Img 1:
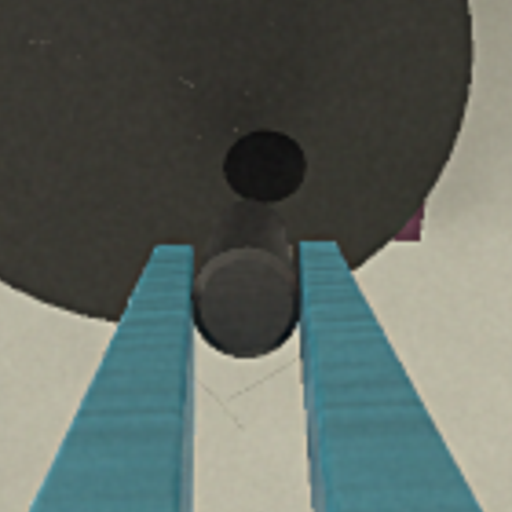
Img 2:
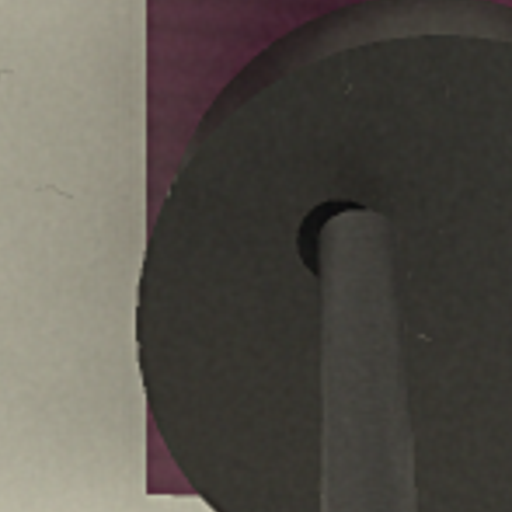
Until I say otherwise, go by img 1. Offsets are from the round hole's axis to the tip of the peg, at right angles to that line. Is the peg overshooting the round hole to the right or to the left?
left
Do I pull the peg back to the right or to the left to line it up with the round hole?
right
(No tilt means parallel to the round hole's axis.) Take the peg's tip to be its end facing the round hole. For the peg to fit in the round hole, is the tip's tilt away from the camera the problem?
Yes
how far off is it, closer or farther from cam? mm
farther, 4.3 mm
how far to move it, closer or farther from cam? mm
closer, 4.3 mm
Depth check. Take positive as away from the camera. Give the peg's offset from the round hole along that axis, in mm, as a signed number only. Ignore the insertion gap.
+4.3
